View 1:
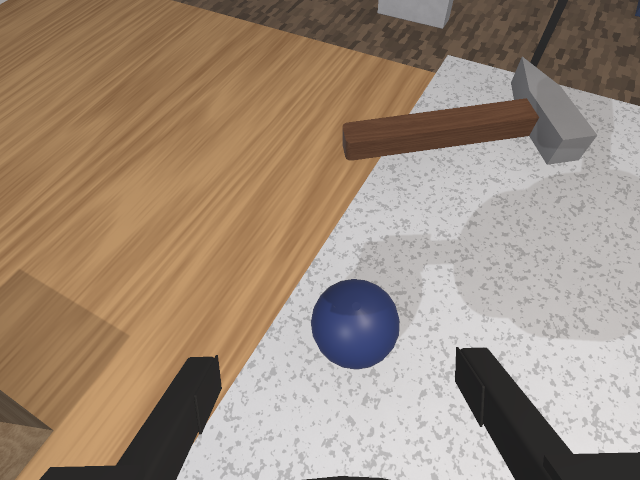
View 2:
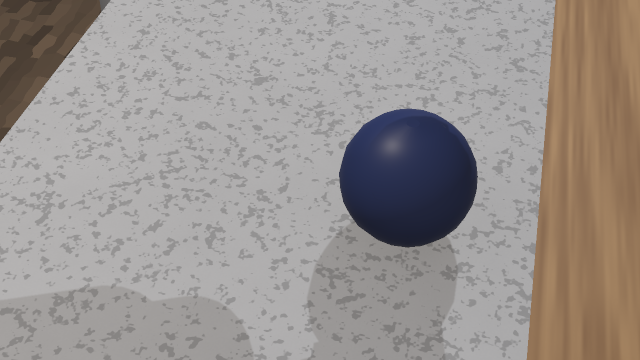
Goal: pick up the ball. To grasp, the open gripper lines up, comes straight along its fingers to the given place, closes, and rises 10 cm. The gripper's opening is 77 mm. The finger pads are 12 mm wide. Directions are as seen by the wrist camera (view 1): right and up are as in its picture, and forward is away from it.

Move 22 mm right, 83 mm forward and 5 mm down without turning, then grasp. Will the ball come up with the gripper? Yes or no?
Yes
